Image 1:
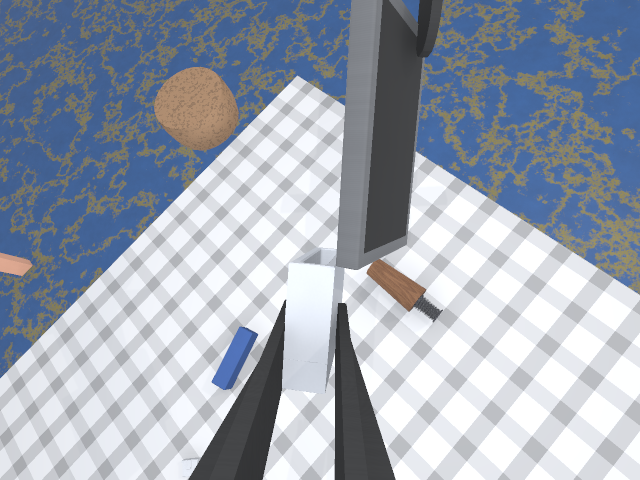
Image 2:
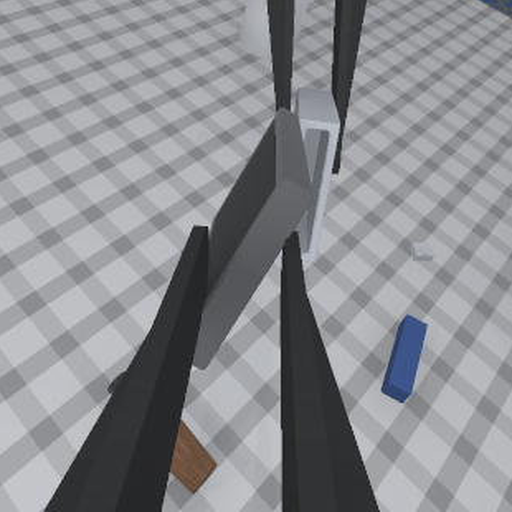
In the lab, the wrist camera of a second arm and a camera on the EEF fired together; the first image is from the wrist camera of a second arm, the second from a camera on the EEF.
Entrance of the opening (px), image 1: (323, 254)
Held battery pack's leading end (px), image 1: (376, 253)
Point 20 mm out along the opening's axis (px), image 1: (326, 209)
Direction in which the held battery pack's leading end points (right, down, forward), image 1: [-0.05, 0.98, 0.19]
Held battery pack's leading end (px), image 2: (254, 170)
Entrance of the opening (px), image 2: (307, 194)
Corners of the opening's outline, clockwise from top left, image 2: (306, 128), (330, 131), (308, 255), (286, 251)
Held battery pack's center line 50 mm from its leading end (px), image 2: (249, 218)
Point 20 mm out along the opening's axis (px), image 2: (308, 218)
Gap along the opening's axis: 3.4 mm
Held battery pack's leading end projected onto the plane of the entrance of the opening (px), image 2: (255, 166)
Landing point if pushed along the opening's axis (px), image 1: (375, 262)

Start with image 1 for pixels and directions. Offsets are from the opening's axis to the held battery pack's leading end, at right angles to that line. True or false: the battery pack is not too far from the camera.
True

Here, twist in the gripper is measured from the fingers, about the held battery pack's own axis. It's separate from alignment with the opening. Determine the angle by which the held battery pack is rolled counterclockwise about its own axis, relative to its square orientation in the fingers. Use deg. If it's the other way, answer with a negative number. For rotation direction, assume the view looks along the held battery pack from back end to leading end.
-27

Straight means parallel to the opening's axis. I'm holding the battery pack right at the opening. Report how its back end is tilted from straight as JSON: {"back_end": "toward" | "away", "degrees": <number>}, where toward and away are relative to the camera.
{"back_end": "toward", "degrees": 7}

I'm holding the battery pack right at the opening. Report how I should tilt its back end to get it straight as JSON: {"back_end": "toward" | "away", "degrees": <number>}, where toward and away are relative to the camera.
{"back_end": "away", "degrees": 7}

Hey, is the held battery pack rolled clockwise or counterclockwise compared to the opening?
Clockwise

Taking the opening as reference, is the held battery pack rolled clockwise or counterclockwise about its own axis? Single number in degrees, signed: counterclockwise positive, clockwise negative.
-22

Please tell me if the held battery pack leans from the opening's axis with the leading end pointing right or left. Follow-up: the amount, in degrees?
Right, 1°

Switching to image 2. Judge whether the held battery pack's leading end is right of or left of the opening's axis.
Left
